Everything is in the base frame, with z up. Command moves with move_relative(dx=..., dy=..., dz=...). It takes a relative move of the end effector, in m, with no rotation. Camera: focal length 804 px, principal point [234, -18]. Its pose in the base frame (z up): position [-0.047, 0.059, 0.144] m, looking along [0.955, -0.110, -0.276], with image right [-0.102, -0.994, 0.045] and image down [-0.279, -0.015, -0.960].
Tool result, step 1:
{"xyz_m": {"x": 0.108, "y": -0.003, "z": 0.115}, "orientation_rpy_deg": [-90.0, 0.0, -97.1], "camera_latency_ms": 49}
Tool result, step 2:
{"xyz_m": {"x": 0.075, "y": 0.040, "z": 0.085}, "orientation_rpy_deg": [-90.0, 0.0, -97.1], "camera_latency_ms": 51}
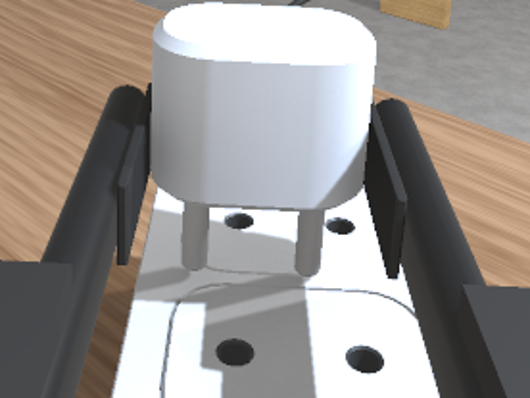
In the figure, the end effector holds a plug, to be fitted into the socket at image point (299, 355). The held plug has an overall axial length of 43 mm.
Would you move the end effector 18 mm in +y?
move_relative(dx=0.000, dy=0.018, dz=0.000)
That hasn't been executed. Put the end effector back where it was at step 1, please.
move_relative(dx=0.033, dy=-0.043, dz=0.030)
